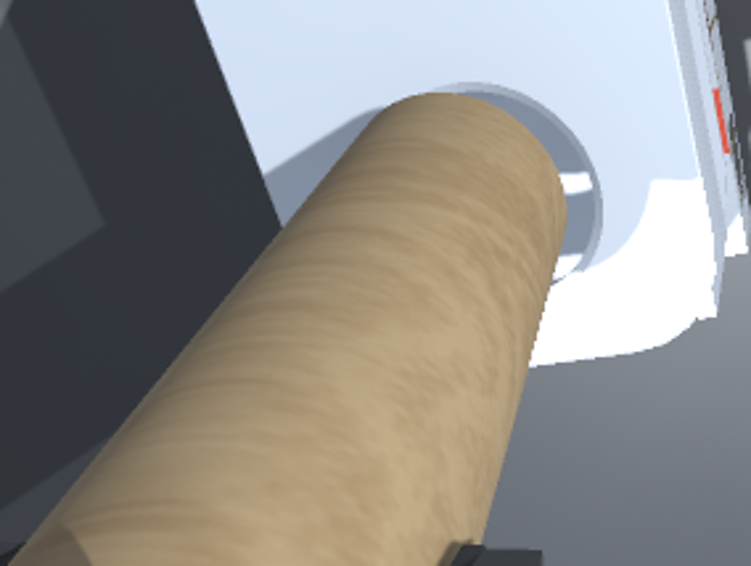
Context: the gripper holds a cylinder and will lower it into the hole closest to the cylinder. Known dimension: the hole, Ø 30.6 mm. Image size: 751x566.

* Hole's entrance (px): (490, 201)
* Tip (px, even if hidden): (462, 197)
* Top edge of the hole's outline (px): (471, 92)
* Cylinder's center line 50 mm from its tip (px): (387, 346)
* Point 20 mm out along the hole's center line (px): (460, 237)
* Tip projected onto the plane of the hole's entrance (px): (472, 186)
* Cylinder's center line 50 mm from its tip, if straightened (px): (358, 310)
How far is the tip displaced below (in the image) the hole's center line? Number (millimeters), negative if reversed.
-2
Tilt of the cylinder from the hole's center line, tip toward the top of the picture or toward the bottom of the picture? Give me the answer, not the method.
Up
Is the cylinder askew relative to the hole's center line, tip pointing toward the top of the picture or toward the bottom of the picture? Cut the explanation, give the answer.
Up
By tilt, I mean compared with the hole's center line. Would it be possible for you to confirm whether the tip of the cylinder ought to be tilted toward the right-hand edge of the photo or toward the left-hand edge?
It ought to be tilted toward the right-hand edge.
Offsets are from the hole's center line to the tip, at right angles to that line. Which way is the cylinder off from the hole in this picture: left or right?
left
